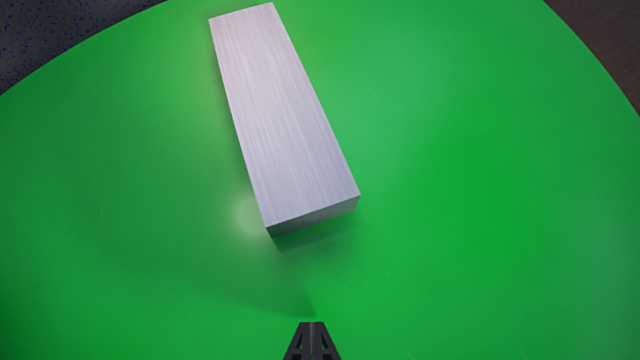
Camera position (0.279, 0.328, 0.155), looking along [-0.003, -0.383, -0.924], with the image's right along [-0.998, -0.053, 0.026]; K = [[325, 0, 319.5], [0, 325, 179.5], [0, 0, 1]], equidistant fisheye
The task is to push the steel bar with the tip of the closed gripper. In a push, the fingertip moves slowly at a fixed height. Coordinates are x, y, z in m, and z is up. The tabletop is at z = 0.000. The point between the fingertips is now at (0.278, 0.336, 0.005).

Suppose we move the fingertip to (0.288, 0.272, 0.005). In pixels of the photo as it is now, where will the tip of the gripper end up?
(299, 191)

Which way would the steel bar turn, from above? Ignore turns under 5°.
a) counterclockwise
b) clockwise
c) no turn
c

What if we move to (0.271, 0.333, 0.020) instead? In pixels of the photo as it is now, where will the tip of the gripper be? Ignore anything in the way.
(329, 320)

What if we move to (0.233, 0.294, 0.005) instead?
(410, 240)

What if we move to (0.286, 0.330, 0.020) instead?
(292, 311)

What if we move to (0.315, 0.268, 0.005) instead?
(247, 180)
